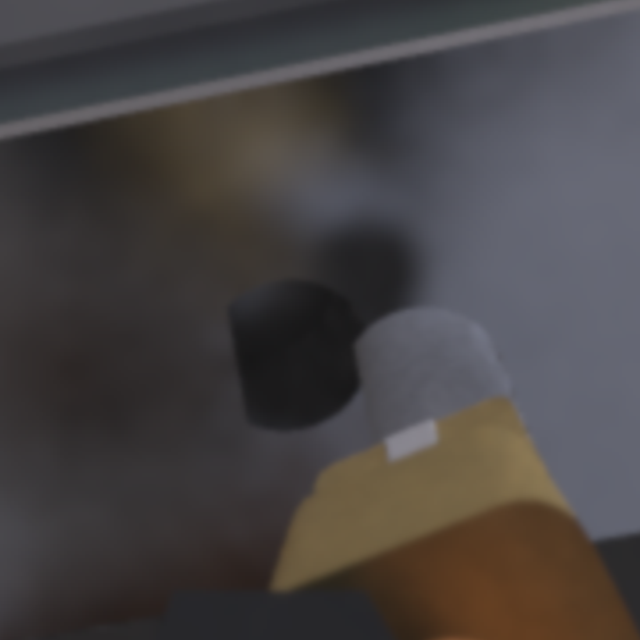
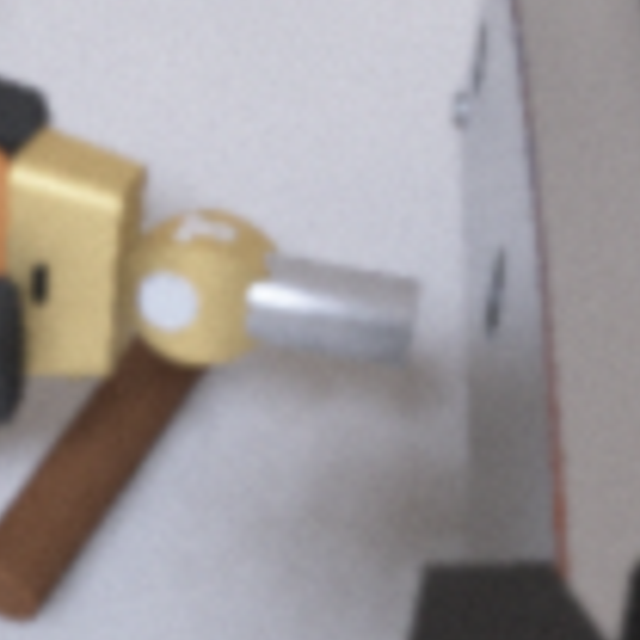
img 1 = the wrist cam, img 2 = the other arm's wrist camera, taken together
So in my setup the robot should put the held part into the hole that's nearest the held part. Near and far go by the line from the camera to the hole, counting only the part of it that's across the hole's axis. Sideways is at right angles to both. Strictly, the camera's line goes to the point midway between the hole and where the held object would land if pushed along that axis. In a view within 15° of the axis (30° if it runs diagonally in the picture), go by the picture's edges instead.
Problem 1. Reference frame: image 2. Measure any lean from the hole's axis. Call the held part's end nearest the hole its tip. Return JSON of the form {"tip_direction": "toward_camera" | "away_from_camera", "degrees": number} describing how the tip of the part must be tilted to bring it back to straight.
{"tip_direction": "away_from_camera", "degrees": 5}
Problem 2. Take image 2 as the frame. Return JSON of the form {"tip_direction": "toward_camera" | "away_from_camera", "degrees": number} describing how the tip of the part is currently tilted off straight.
{"tip_direction": "toward_camera", "degrees": 5}
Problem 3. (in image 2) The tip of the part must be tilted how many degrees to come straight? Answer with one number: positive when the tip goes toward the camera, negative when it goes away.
-5°
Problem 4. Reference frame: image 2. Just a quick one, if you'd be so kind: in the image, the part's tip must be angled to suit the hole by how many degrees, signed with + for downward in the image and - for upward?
-4°
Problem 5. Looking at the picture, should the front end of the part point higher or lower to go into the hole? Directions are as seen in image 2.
higher
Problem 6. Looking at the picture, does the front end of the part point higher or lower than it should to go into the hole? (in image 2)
lower
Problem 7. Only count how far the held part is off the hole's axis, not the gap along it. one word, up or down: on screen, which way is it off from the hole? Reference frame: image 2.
down
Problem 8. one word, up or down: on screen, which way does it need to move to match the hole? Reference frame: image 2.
up
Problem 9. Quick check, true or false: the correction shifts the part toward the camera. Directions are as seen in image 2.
False
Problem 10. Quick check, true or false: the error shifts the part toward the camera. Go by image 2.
True
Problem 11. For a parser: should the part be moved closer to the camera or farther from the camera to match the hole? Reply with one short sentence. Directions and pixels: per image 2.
It should be moved farther from the camera.
